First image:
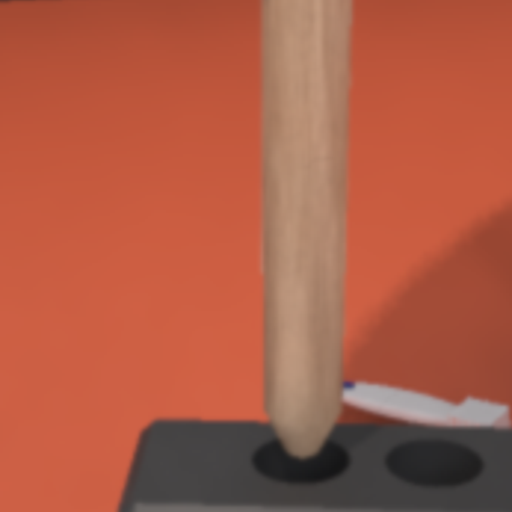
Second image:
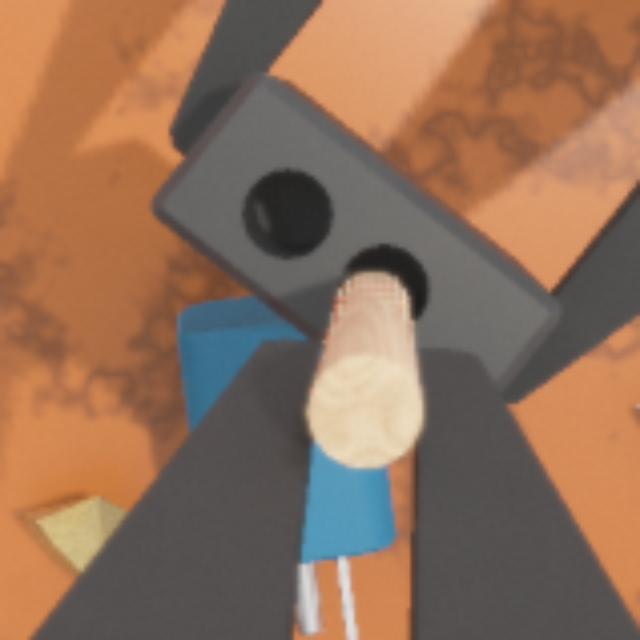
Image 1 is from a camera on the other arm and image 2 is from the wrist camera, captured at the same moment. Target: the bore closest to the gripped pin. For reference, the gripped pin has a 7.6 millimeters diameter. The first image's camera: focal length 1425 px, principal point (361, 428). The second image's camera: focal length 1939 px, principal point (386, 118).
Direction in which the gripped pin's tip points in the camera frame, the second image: [0.00, 0.00, 1.00]
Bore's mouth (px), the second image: (384, 289)

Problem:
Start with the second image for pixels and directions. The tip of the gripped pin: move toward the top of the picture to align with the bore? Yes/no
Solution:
Yes

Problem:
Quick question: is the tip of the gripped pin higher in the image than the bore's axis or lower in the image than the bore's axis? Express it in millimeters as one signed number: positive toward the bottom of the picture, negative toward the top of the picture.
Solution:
+1
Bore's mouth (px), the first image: (301, 459)

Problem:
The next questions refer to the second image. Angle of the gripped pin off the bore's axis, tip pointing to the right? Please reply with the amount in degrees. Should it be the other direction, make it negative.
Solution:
0

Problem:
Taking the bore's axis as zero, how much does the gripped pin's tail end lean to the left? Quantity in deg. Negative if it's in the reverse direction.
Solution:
0
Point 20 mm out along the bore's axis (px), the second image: (384, 308)
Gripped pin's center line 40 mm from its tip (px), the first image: (306, 36)
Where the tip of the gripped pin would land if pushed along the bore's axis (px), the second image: (372, 303)
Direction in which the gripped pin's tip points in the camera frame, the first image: [-0.03, 0.88, 0.47]
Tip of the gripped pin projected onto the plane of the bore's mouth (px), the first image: (302, 450)
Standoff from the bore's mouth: 0 mm
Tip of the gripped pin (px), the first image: (302, 448)
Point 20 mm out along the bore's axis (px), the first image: (302, 266)
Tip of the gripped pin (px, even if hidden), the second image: (372, 303)

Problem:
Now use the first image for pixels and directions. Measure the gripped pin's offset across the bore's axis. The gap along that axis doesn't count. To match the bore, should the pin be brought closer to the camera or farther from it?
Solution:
Closer

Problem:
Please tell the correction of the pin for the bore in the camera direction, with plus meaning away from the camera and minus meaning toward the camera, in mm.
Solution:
-2 mm
